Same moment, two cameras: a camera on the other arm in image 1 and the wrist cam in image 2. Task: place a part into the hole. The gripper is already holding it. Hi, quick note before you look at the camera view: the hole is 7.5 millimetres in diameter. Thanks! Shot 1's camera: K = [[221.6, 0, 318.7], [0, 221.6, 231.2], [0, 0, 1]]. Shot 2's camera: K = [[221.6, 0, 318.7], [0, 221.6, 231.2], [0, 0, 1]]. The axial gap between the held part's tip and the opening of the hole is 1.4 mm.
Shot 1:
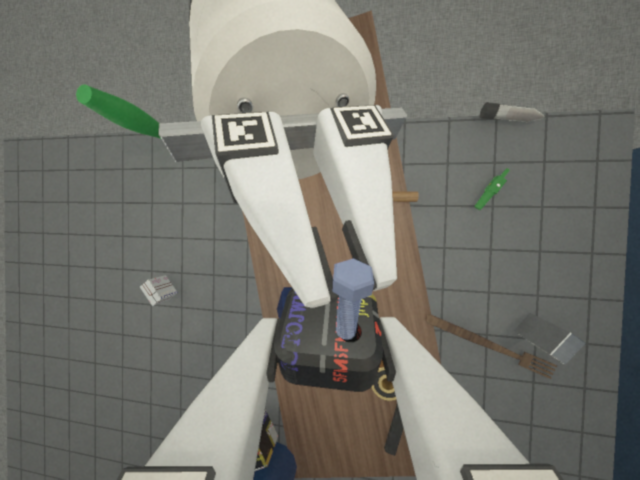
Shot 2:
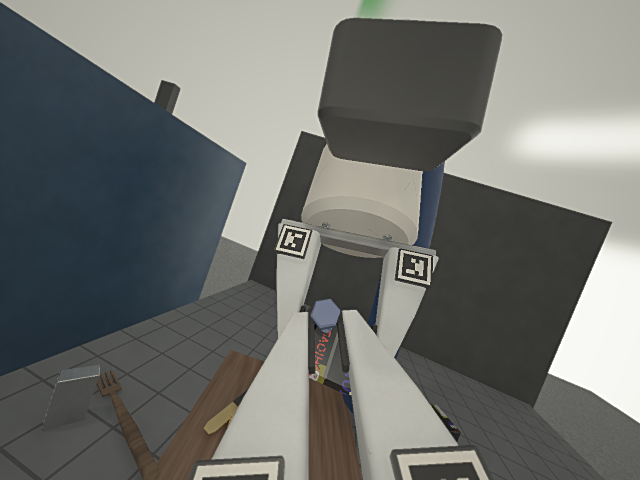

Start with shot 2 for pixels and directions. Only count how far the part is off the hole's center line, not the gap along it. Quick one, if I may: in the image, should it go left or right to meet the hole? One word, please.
left
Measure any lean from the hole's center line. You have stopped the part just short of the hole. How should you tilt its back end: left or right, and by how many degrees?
Right, 2°
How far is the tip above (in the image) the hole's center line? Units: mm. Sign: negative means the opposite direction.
0.4
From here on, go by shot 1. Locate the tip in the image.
(345, 330)
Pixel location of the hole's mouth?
(349, 330)
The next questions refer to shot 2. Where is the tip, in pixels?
(326, 326)
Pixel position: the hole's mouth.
(322, 327)
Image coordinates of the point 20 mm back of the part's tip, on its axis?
(325, 315)
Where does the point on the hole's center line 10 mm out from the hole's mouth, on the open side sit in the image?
(322, 322)
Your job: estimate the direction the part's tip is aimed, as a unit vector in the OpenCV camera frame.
[0.03, 0.55, 0.83]
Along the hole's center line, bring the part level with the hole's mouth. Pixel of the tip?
(325, 326)
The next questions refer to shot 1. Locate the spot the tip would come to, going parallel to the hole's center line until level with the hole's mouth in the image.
(345, 333)
